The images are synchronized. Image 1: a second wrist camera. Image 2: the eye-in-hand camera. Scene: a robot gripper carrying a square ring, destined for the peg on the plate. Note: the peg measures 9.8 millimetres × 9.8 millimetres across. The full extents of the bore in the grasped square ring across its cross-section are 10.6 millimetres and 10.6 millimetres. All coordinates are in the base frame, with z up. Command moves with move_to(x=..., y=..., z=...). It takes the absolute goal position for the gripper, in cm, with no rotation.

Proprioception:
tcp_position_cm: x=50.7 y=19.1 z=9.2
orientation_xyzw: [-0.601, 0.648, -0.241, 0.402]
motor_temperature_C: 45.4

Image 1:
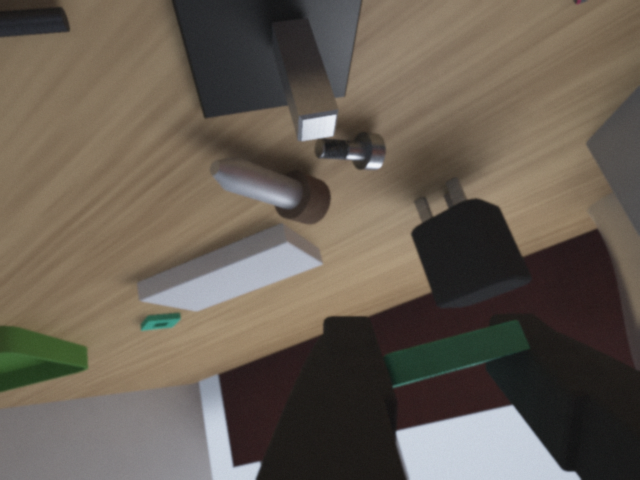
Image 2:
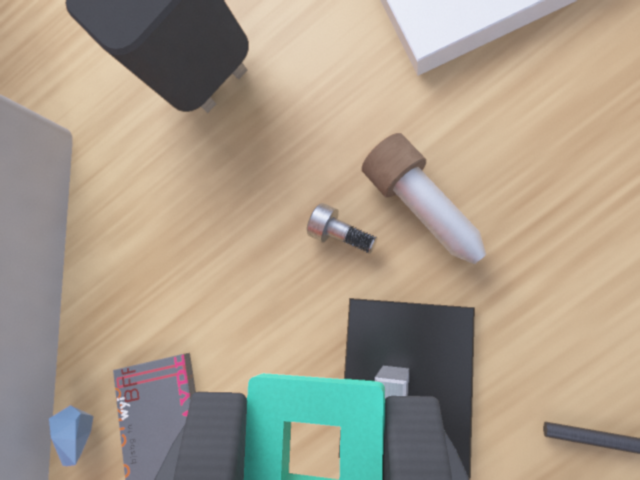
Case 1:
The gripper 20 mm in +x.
move_to(x=52.7, y=19.1, z=9.2)

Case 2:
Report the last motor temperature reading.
45.4 C
